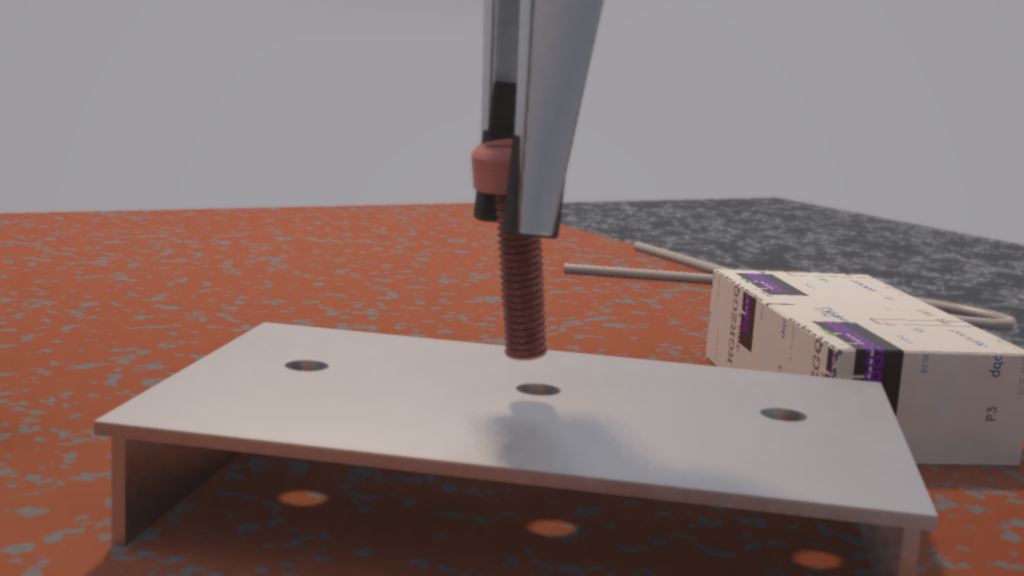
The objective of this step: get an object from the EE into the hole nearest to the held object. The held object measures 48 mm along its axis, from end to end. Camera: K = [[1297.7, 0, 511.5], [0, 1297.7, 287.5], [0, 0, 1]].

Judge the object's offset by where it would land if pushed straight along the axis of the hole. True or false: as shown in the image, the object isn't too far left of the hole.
False
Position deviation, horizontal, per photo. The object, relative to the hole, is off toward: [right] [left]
Left
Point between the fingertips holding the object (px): (513, 227)
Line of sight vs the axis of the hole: 75°
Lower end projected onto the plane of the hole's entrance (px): (523, 397)
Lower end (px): (526, 353)
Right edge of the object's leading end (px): (547, 352)
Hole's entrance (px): (538, 389)
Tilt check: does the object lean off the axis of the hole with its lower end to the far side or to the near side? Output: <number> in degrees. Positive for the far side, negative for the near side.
7
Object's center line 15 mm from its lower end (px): (522, 290)
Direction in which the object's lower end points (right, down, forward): [0.05, 0.95, 0.31]
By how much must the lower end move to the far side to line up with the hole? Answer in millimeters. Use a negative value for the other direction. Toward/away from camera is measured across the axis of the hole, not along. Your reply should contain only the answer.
7.7
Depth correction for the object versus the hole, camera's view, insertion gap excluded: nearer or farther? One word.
farther
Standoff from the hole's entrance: 10.4 mm
